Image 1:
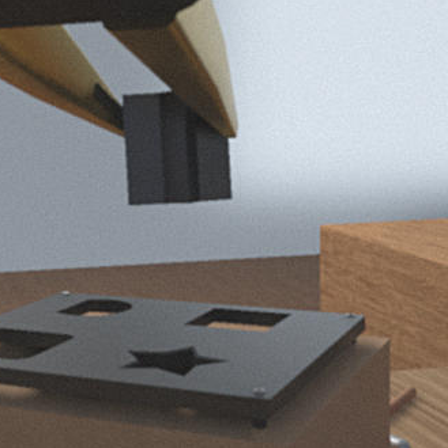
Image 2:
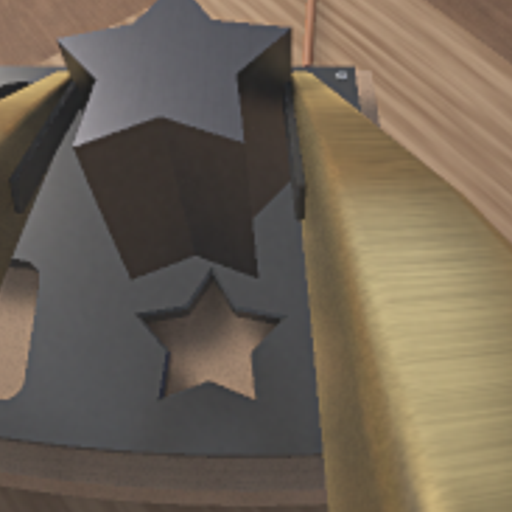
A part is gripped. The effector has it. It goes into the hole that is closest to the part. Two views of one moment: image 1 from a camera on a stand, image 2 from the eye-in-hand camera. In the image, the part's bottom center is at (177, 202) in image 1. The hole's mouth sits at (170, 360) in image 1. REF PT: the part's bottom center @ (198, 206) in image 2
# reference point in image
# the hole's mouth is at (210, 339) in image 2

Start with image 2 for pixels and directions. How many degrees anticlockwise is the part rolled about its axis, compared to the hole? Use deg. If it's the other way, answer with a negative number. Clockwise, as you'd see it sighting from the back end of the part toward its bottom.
0
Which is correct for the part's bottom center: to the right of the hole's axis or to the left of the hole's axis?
Right
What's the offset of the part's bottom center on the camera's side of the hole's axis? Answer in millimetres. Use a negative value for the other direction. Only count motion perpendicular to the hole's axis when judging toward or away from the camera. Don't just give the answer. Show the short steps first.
Image 2: bottom at (198, 206), hole at (210, 339)
Image 1: bottom at (177, 202), hole at (170, 360)
Let g be the gap along the axis, d the offset away from image 2's camera, and s the offset to the right in image 2
s ≈ 1.8 mm
In image 2 it looks 28.7 mm out along the axis: 0.32 g + 0.95 d - 0.01 s = 28.7
In image 1 it looks 62.5 mm out along the axis: 0.97 g + 0.25 d - 0.07 s = 62.5
Solving: g = 62.2 mm, d = 9.3 mm
So: -9.3
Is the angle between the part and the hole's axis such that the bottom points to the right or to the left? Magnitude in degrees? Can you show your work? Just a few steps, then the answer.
Bottom at (198, 206)
30 mm back along its center line: (178, 115)
If it were straight, that would be at (187, 121)
The difference has a component of 8.6 px to the left
At about 5.53 px/mm, that's 8.6 / 5.53 = 1.6 mm
Its back end leans asin(1.6 / 30) = 3° that way, so its bottom points to the right
So: Right, 3°
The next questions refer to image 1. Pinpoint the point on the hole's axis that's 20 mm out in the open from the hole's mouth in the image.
(169, 310)
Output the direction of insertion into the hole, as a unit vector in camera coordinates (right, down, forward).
[0.03, 1.00, 0.07]
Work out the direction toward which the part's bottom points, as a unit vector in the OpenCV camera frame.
[0.06, 1.00, 0.00]
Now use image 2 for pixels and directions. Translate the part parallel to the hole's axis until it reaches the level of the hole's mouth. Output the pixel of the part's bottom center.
(212, 310)
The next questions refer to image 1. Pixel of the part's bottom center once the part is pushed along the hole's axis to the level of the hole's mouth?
(180, 354)
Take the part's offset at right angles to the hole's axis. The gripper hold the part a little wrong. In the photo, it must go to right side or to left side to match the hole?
Left side
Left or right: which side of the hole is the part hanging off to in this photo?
right
